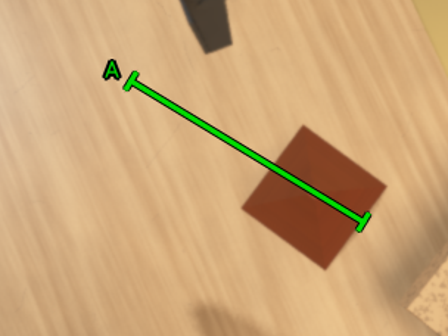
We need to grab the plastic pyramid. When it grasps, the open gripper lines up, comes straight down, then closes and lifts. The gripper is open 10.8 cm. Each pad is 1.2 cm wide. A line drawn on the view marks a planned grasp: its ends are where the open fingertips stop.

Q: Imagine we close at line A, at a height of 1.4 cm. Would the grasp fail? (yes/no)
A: yes
